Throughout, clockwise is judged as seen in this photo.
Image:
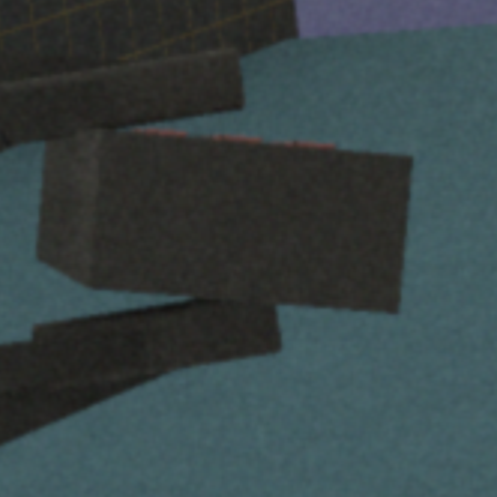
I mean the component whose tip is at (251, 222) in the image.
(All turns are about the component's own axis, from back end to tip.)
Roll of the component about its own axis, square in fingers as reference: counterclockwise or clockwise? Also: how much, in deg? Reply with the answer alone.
14° clockwise
